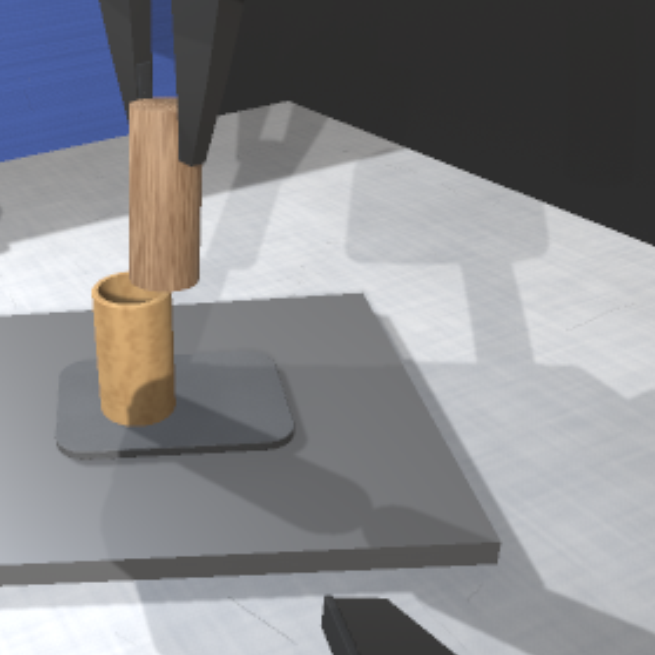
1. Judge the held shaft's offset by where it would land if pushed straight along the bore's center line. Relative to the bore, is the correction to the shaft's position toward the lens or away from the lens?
Away from the lens
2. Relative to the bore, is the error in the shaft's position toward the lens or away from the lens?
Toward the lens
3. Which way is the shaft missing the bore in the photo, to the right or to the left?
It's missing it to the right.
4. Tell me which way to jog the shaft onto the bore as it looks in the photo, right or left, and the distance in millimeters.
Left, 11.4 millimeters
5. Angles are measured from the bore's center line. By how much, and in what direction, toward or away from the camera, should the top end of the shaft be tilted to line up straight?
5° toward the camera
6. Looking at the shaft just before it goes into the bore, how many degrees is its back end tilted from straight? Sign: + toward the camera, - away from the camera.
-5°
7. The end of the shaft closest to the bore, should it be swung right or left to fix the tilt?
It should be swung right.
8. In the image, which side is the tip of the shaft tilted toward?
Left
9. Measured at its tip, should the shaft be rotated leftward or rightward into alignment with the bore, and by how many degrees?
Rightward, 3°
